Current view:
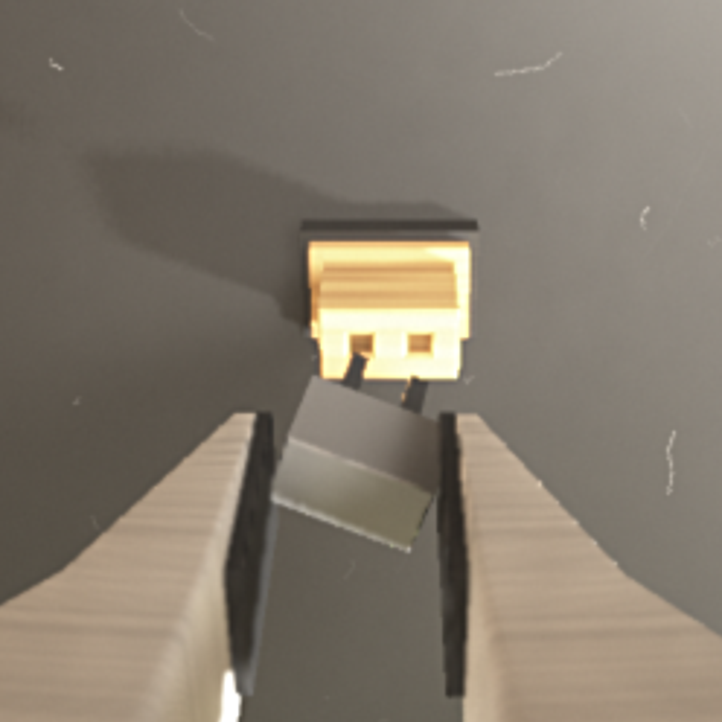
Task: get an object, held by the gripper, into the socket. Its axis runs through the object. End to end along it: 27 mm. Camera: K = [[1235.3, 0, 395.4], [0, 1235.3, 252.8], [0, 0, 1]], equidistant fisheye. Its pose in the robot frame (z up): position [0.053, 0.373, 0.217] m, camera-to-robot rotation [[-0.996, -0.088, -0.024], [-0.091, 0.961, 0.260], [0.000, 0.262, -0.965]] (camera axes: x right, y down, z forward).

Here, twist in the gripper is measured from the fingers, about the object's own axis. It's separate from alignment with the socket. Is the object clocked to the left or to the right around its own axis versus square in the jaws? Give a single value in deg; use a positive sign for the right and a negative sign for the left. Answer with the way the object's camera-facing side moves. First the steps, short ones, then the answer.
Across its tip, its midline runs from (349, 358) to (426, 387)
Square in the fingers, that would run from (347, 370) to (428, 376)
So it's rolled about 19° to the right
So: 19
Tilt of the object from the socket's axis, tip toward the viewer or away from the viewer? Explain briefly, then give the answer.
If it were straight, the object would be seen about 33° from end-on
It's seen about 31° from end-on
Its rear end leans 33 - 31 = 2° toward the viewer, so its tip points away from the viewer
So: Away
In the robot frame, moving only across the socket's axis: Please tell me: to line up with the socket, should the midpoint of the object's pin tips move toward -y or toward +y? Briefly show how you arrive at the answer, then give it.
Move to the right ≈ 0.1 mm, along [-1.00, -0.08, 0.00]
Move away from the viewer ≈ 2.8 mm, along [-0.08, 0.97, -0.21]
y: 0.1 × -0.08 + 2.8 × 0.97 = 2.7 mm
So: +y
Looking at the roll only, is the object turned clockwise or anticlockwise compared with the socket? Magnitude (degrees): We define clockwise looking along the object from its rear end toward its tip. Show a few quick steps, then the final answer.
Across its tip, its midline runs from (349, 358) to (426, 387)
Matched to the socket, that would run from (347, 370) to (428, 376)
So it's rolled about 19° clockwise
So: Clockwise, 19°
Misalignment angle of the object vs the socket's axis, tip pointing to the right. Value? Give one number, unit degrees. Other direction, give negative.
9
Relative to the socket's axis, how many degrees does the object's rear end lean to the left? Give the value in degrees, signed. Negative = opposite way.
9
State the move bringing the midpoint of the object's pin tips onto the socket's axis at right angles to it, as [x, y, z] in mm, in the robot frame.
[-0.3, 2.7, -0.6]
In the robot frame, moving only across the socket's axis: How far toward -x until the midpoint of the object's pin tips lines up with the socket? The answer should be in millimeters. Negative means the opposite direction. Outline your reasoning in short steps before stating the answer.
Move to the right ≈ 0.1 mm, along [-1.00, -0.08, 0.00]
Move away from the viewer ≈ 2.8 mm, along [-0.08, 0.97, -0.21]
x: 0.1 × -1.0 + 2.8 × -0.08 = -0.3 mm
So: 0.3
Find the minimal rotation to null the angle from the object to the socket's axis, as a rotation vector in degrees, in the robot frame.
[-2, -9, 2]
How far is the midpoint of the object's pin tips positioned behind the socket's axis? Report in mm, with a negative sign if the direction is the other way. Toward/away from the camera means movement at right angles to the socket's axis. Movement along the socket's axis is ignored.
-2.8
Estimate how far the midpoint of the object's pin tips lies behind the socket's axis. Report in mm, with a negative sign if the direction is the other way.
-2.8
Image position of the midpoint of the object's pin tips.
(387, 373)
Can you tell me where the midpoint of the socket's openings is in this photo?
(388, 345)
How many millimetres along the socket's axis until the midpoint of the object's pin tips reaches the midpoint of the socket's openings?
11.3 mm
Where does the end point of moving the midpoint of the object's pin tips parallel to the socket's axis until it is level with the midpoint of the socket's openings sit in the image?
(388, 327)
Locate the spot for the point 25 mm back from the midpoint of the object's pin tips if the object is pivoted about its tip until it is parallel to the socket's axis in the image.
(386, 495)
